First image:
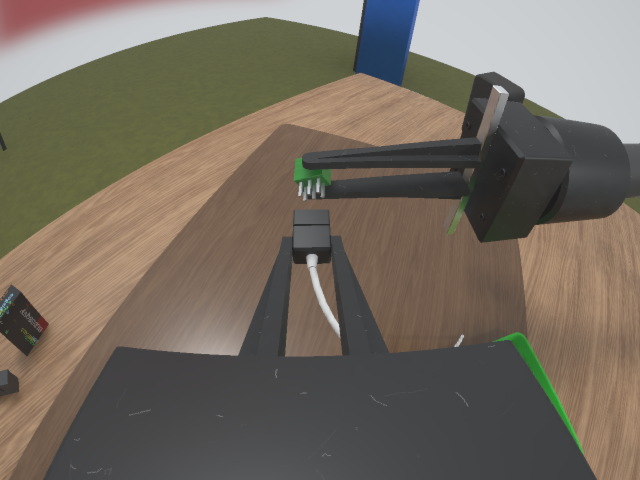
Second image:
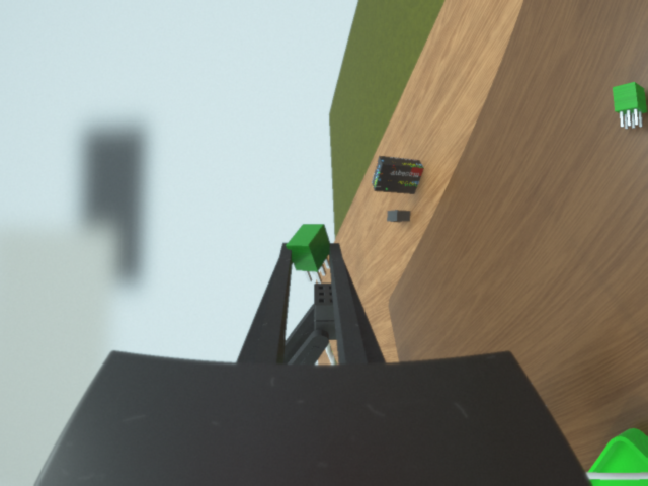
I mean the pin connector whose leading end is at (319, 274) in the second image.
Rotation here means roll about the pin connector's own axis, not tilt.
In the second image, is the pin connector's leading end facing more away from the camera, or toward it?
away

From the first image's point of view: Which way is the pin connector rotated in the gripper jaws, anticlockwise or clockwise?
anticlockwise

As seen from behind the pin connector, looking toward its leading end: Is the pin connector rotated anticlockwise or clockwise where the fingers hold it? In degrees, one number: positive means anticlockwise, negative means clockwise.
-26
